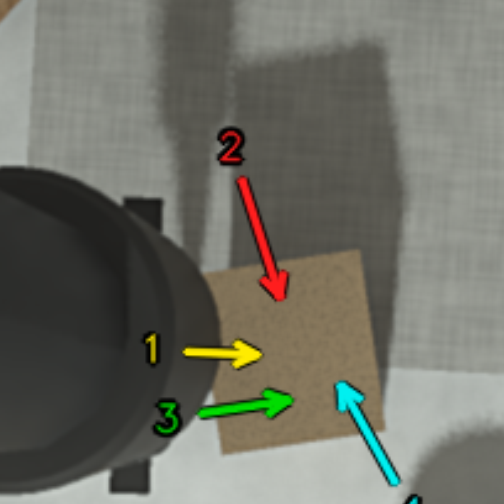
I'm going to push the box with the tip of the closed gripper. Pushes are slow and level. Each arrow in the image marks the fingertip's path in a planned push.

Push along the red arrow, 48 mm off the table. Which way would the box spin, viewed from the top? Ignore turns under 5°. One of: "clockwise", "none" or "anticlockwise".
none

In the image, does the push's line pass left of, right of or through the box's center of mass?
Through it

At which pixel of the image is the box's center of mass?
[298, 354]

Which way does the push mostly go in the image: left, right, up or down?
down

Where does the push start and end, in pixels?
From [242, 180] to [279, 296]
